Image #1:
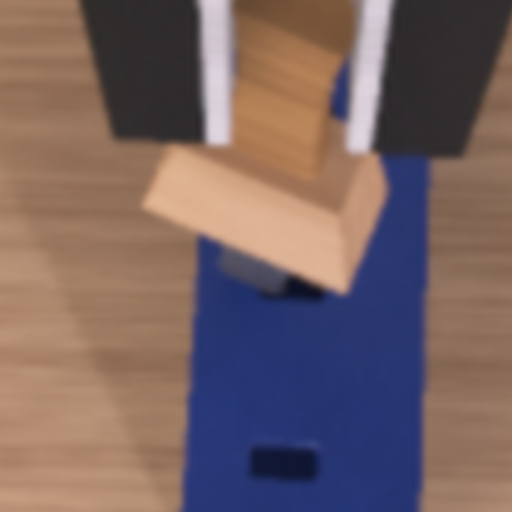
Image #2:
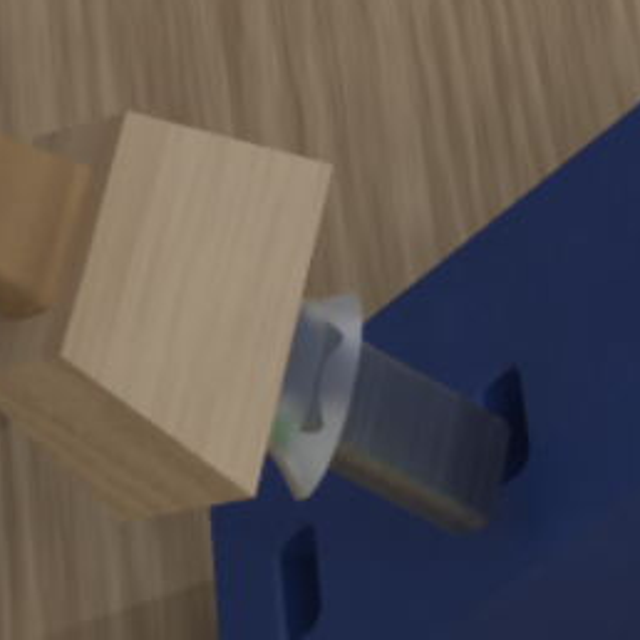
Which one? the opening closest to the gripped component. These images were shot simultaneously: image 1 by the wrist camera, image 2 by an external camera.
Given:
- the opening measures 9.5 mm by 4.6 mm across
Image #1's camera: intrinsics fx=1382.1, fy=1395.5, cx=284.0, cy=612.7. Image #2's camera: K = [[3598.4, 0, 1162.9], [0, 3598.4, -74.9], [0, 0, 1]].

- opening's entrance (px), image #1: (292, 282)
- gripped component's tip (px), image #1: (254, 269)
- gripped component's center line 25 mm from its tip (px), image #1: (264, 204)
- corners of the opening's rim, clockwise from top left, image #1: (259, 264), (327, 268), (326, 299), (258, 296)
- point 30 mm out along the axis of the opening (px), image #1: (300, 166)
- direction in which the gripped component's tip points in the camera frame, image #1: [-0.07, 0.06, 1.00]
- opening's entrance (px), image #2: (501, 425)
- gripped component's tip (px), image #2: (481, 478)
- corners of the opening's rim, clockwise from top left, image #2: (476, 389), (514, 360), (527, 462), (488, 491)
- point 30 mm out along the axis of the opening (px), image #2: (180, 319)
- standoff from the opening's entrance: 2.5 mm
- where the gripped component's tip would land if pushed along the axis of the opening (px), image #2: (506, 486)
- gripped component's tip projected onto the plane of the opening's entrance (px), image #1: (254, 278)
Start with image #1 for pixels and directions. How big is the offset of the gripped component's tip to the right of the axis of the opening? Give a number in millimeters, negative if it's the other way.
-5.4
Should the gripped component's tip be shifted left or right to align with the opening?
right
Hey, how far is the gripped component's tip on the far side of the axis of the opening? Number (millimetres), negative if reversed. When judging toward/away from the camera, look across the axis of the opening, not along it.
0.4
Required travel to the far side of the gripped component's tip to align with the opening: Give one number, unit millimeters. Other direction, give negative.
-0.4
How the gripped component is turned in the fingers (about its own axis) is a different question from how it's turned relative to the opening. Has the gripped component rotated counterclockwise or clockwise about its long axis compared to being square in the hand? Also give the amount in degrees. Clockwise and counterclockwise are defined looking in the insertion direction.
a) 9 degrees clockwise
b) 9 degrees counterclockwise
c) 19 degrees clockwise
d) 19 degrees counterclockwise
c
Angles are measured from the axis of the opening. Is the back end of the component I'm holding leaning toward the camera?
Yes.
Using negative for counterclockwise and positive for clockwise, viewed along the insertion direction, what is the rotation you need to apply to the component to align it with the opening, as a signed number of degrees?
-19°
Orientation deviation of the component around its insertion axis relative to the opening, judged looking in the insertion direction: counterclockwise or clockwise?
clockwise
